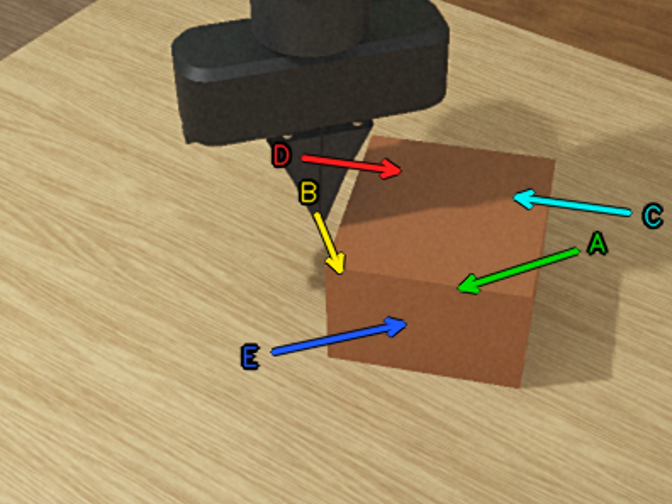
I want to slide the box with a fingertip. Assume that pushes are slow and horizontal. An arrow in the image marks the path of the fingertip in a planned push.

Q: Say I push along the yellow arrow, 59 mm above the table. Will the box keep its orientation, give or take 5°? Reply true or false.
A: false
